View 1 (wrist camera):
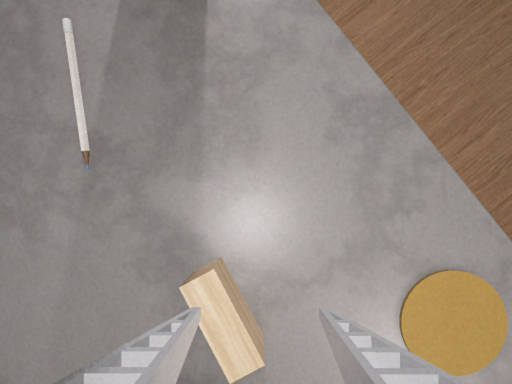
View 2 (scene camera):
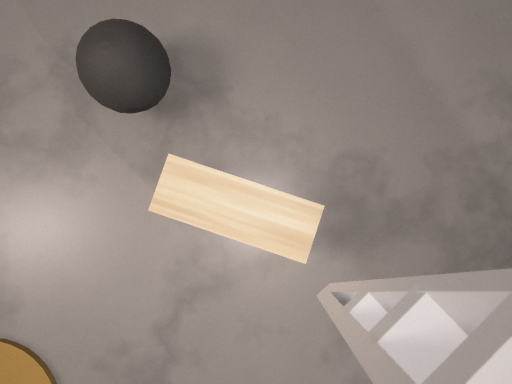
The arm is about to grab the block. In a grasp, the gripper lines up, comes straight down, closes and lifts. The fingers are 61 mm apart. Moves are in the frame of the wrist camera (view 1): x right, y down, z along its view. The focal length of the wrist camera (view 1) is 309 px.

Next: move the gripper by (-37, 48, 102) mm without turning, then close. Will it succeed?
No

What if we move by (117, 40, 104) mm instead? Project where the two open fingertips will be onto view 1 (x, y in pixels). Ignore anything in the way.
(359, 312) and (431, 312)

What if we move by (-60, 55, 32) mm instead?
(112, 381) and (210, 381)

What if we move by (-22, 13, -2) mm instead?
(157, 339) and (277, 339)

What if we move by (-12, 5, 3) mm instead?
(179, 319) and (295, 319)

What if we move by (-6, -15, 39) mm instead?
(202, 265) and (297, 265)

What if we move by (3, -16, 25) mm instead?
(213, 268) and (315, 268)

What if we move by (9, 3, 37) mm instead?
(226, 295) and (322, 295)

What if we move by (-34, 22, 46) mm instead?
(162, 318) and (253, 319)
